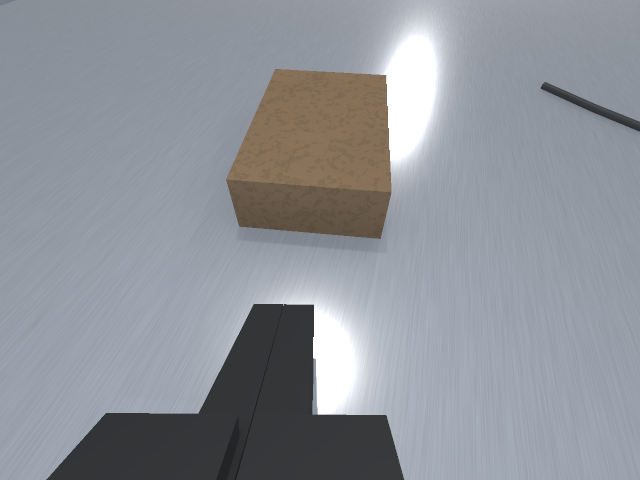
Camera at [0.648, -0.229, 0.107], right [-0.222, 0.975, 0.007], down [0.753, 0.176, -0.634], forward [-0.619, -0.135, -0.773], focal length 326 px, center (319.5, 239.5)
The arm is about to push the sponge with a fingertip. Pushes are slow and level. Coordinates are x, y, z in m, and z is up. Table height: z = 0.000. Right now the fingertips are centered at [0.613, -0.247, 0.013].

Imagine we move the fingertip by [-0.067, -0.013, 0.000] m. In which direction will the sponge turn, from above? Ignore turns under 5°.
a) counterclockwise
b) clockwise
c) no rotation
c
